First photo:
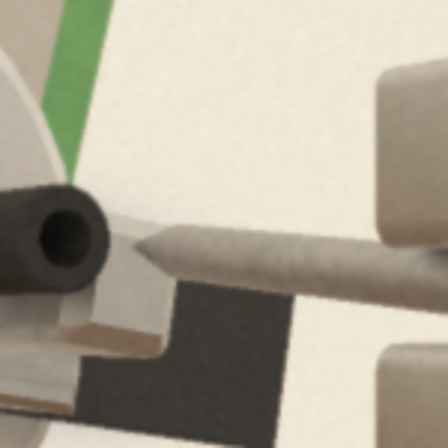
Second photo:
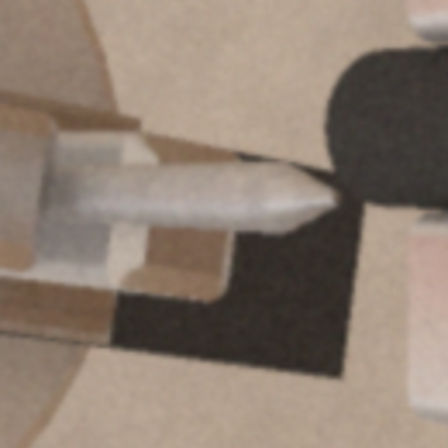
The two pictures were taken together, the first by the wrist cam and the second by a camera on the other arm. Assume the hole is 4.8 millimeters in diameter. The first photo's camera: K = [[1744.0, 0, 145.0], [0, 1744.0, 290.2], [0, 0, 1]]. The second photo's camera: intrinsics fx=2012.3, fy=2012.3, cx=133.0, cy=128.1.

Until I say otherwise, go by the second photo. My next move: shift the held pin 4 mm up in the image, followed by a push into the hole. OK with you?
No. Tilt the held pin's rear end 5.0° towards the camera, pivoting on its tip. Then make that move, and push it straight in.
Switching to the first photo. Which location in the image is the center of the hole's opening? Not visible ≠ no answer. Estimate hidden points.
(65, 238)
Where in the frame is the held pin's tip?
(136, 246)
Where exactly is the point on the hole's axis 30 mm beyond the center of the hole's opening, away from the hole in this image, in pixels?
(297, 222)
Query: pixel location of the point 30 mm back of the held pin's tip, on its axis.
(385, 273)
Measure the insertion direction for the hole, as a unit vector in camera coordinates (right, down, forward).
[-0.54, 0.01, 0.84]
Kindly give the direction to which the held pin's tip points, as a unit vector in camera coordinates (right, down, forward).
[-0.53, -0.08, 0.84]
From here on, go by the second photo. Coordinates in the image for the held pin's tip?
(337, 198)
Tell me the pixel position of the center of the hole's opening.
(383, 128)
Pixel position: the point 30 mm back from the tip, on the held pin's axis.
(104, 193)
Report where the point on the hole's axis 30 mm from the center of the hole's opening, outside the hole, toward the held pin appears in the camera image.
(102, 130)
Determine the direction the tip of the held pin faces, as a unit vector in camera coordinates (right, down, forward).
[0.45, -0.02, -0.89]
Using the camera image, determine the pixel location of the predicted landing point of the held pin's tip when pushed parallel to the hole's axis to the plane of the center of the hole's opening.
(383, 200)
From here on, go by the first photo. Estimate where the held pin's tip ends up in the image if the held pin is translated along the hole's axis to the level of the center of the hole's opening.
(108, 248)
